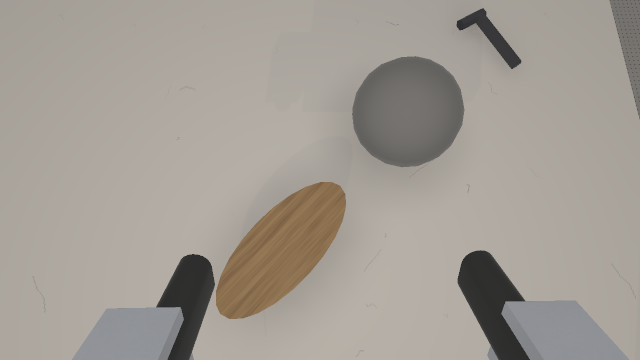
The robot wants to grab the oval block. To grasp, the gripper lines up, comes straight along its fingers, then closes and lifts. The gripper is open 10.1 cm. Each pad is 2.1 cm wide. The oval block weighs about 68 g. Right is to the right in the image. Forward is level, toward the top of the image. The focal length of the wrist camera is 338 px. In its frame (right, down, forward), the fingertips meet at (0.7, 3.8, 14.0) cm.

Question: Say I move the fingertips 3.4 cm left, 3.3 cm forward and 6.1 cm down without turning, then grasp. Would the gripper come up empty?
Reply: Yes.
